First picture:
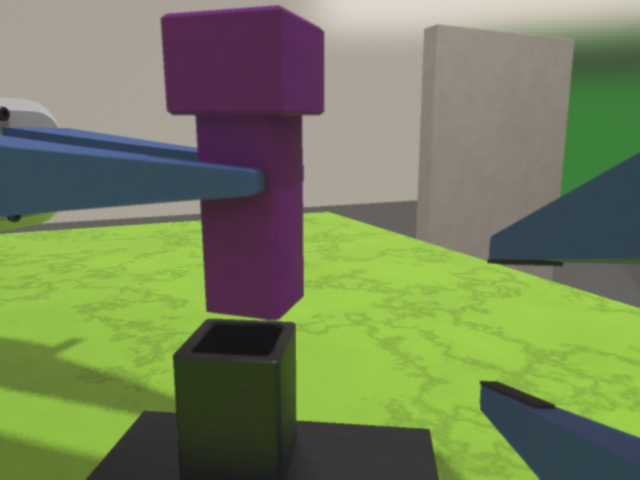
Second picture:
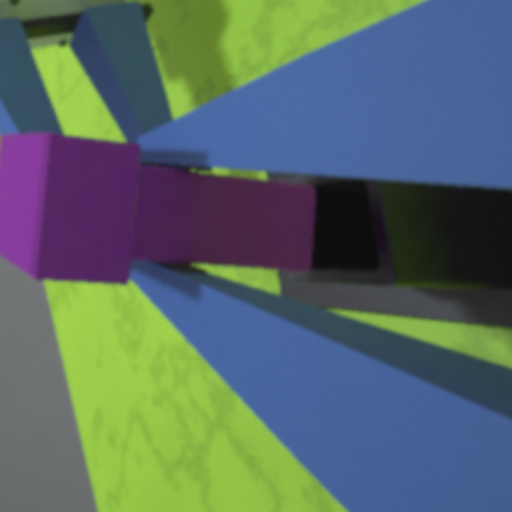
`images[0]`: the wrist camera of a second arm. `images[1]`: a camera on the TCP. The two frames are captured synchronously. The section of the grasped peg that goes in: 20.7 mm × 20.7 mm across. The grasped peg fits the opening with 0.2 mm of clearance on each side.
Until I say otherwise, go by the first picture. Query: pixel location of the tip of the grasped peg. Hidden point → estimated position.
[256, 302]
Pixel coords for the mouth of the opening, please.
[238, 337]
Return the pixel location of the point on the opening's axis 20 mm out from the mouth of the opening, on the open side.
[236, 267]
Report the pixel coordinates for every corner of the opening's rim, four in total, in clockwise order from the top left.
[213, 322], [283, 325], [268, 355], [188, 351]
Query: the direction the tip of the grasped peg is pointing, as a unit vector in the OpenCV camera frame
[0.00, 0.97, 0.22]
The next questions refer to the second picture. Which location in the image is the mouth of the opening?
[328, 224]
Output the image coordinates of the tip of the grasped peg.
[276, 222]
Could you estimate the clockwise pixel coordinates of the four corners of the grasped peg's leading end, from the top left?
[248, 179], [316, 185], [310, 273], [243, 255]
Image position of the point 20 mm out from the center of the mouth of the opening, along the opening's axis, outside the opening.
[262, 221]
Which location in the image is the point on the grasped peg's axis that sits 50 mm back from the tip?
[100, 205]
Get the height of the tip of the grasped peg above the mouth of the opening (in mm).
10.3 mm
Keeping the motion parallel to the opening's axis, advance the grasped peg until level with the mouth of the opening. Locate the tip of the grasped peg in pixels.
[309, 224]
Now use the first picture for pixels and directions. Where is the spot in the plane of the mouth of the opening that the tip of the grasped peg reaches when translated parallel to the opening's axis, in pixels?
[257, 338]
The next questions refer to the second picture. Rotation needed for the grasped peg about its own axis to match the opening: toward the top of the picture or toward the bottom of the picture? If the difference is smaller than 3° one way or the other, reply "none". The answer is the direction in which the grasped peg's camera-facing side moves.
up
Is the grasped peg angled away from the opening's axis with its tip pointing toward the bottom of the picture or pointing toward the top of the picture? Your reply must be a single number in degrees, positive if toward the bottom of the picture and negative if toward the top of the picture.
2
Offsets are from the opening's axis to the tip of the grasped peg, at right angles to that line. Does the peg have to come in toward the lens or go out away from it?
in
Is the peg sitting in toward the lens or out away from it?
out
